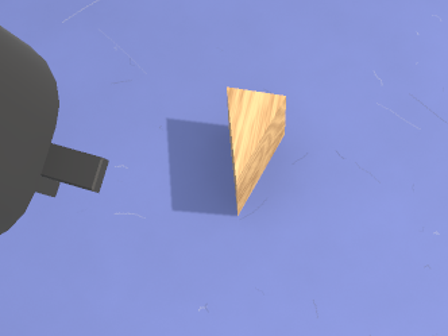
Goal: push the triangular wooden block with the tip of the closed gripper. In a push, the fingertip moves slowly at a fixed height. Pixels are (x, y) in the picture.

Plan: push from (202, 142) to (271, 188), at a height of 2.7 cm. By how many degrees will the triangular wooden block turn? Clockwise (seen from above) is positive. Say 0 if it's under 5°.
-35
